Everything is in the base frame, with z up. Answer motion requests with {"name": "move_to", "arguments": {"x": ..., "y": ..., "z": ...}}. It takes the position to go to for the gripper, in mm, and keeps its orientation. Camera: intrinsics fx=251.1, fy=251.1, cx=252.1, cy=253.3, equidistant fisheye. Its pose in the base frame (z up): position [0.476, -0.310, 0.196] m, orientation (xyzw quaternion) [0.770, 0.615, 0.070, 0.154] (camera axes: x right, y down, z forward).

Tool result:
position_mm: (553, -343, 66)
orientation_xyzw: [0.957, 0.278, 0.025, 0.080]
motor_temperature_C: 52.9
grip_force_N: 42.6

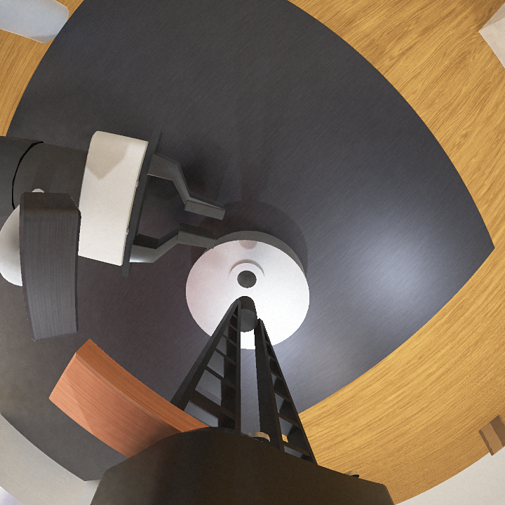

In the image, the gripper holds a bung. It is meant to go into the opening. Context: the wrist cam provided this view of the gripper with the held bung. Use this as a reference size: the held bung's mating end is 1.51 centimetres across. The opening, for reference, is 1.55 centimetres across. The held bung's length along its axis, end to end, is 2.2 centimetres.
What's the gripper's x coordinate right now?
553
